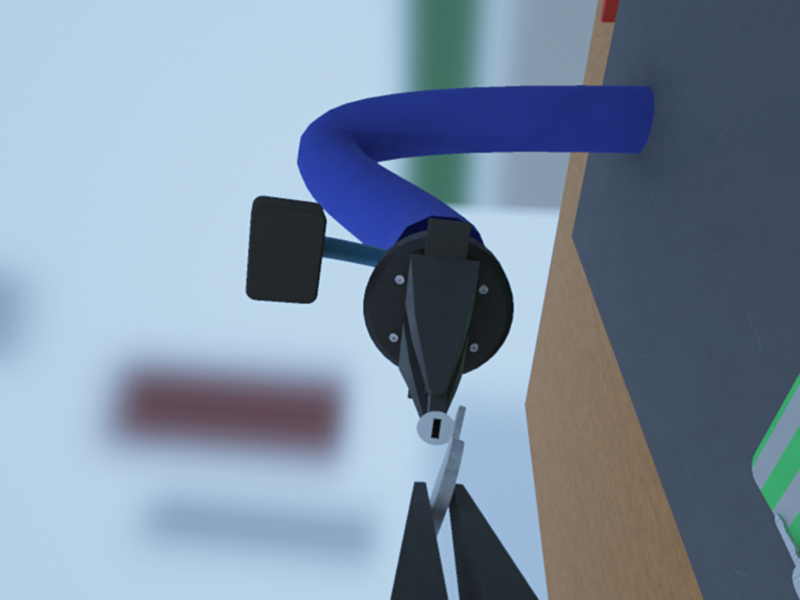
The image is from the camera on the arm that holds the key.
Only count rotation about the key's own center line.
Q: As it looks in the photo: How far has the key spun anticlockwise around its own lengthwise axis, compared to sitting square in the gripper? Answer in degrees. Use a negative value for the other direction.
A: -9.8

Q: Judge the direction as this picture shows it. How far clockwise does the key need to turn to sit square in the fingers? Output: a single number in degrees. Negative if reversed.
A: -9.8

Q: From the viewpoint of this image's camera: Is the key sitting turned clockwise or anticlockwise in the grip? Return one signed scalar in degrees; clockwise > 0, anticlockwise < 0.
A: 9.8
